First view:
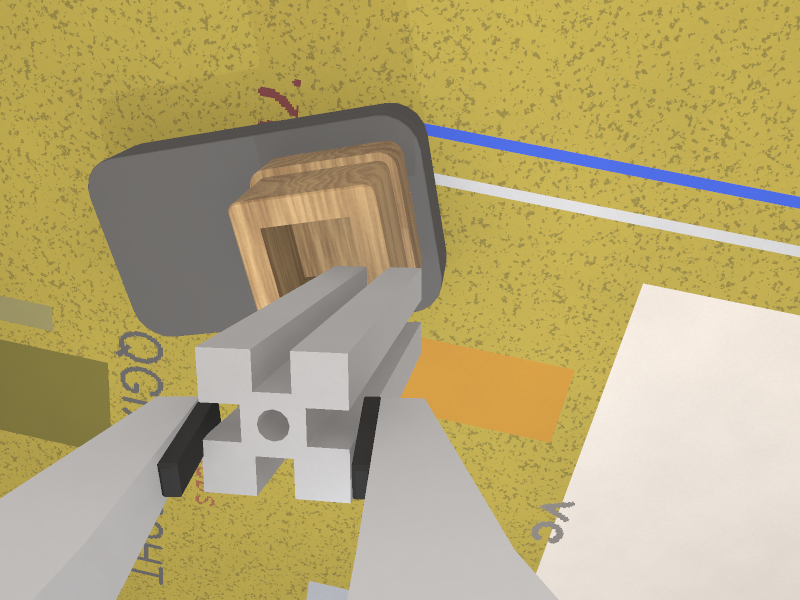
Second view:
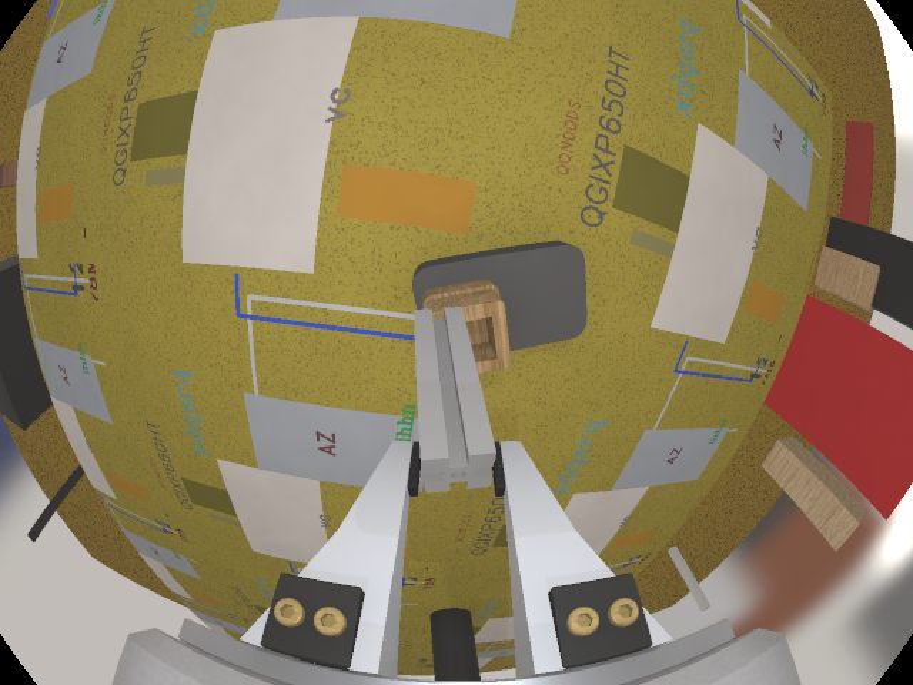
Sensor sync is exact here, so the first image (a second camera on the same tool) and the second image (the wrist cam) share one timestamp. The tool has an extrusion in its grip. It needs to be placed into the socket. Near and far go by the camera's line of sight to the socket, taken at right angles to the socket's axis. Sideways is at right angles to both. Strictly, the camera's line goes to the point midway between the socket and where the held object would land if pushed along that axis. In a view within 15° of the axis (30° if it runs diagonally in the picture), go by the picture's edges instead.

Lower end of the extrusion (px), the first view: [378, 309]
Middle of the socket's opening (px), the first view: [315, 265]
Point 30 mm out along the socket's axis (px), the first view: [276, 327]
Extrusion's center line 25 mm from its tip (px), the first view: [353, 336]
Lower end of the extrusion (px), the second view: [438, 327]
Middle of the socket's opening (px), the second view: [471, 342]
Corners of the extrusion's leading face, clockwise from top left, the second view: [413, 309], [461, 306], [461, 344], [417, 347]
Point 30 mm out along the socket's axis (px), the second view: [482, 374]
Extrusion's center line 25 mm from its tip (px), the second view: [443, 366]
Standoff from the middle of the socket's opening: 3 mm
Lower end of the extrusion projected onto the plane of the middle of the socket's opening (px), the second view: [438, 325]
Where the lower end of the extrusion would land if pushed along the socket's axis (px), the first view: [380, 303]
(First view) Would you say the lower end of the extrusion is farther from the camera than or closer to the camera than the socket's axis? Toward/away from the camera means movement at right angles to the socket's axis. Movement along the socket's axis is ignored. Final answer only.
Farther
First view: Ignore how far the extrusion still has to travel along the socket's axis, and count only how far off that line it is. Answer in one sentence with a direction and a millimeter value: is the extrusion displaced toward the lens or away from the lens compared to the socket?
It is displaced 1 mm away from the lens.
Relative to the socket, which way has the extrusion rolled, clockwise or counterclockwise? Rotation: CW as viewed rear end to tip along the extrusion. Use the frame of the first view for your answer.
Clockwise
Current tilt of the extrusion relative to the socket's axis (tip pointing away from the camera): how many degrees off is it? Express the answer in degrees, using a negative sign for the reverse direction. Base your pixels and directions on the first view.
13
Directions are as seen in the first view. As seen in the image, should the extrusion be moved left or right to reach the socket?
Left
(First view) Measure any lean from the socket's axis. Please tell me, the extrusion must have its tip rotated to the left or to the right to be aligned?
To the left.
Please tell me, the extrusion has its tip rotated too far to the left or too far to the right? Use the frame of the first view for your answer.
Too far to the right.
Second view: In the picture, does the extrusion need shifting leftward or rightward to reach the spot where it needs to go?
It needs shifting rightward.
